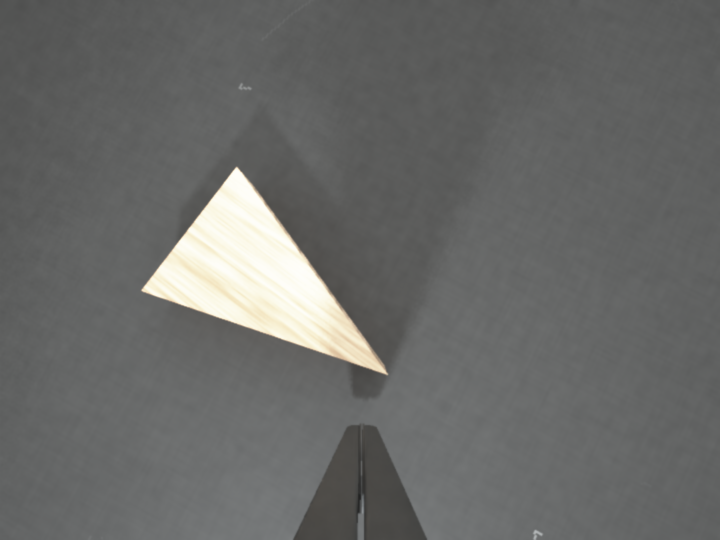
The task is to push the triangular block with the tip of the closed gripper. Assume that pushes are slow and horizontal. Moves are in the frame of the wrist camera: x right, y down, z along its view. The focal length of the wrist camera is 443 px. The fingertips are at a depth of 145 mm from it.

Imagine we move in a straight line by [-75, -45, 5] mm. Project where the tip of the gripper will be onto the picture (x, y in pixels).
[139, 292]

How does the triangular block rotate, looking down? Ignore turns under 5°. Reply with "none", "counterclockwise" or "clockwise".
none
